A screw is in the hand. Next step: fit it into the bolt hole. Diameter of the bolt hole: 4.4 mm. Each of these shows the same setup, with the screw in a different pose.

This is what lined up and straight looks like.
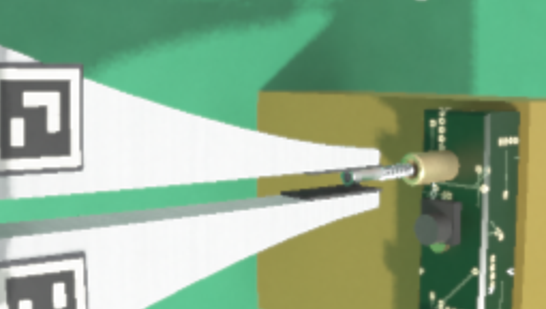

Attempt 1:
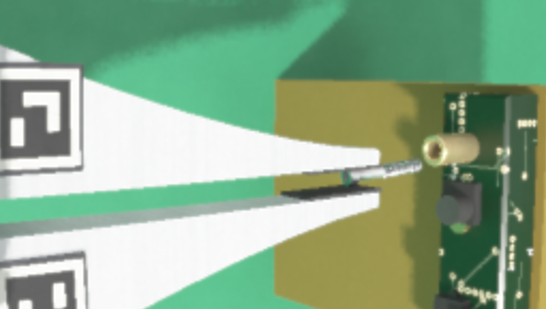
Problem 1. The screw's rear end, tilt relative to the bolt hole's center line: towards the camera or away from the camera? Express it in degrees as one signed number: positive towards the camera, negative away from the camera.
-10
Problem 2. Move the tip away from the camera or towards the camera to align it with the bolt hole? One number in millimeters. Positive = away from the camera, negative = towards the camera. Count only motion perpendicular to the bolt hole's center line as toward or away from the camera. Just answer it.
+1.4
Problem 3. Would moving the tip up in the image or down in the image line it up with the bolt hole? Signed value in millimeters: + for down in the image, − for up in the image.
-3.0

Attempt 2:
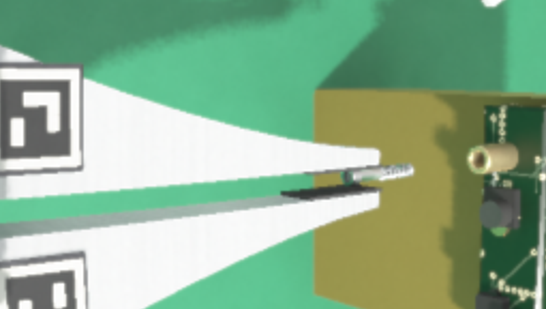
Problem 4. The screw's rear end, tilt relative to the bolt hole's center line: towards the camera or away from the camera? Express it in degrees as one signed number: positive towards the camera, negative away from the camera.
0
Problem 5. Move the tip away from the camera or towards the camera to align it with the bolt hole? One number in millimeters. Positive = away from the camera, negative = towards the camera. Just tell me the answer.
-0.2
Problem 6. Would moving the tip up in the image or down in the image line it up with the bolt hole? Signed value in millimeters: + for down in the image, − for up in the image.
-0.2

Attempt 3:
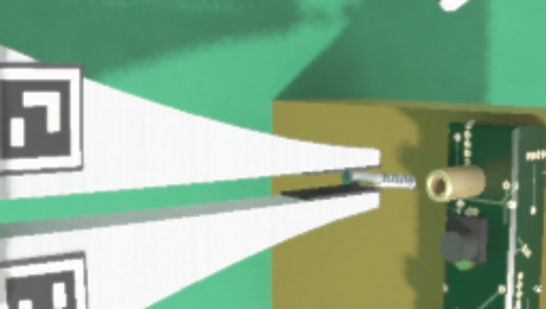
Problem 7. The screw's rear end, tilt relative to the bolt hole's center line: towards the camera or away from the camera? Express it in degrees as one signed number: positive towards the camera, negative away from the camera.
-2
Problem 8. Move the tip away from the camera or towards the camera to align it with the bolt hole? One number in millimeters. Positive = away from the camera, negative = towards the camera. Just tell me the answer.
-7.3
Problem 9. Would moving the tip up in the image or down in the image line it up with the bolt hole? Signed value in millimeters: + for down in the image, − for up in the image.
+1.6

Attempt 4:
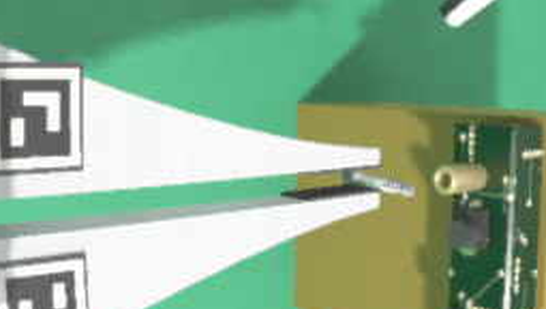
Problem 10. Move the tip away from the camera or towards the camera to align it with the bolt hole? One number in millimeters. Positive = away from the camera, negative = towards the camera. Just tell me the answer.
+5.9
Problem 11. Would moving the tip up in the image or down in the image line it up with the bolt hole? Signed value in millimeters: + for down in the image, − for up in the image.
-1.5

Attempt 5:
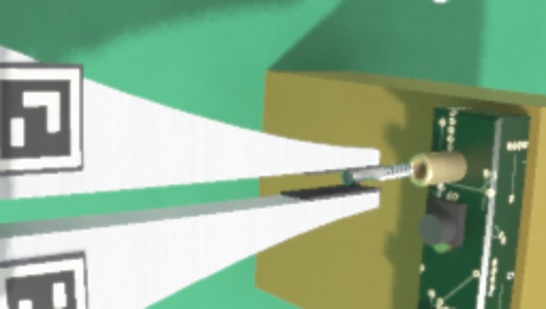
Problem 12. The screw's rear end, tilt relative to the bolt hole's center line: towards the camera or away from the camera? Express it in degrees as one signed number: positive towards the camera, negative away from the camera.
0
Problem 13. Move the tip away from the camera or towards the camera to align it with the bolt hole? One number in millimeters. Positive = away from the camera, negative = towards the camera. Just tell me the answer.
-1.7
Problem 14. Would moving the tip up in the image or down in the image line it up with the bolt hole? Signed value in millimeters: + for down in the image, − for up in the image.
+0.4

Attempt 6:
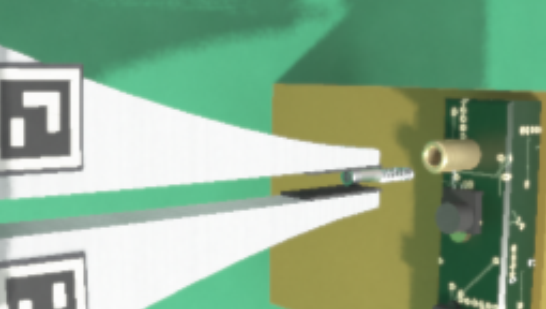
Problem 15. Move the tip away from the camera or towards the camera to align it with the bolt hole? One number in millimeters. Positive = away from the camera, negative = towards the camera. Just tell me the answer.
-4.9
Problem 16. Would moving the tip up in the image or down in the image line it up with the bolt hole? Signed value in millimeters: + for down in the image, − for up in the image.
-3.4

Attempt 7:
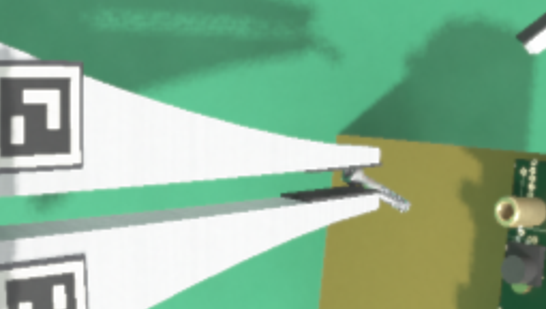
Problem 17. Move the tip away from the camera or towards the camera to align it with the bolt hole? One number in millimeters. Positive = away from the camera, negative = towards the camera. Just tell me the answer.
-9.9
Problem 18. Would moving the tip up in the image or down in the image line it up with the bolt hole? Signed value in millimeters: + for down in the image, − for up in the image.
+0.8
